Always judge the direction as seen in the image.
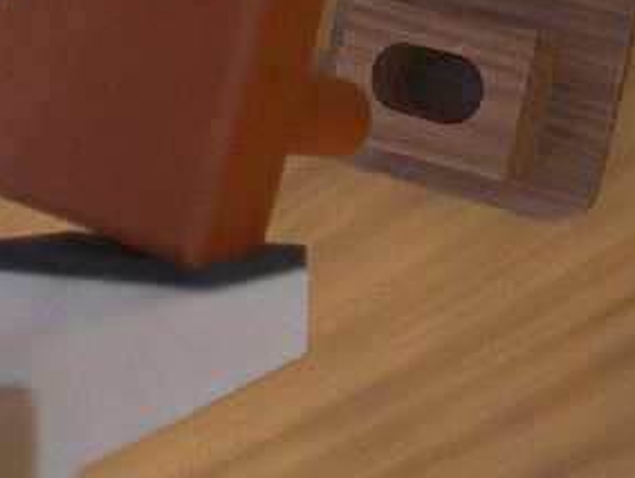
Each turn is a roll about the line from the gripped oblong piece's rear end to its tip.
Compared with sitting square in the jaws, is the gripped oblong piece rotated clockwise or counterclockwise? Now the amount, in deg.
15° clockwise
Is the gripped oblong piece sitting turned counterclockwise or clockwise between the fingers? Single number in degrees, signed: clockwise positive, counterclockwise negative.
15
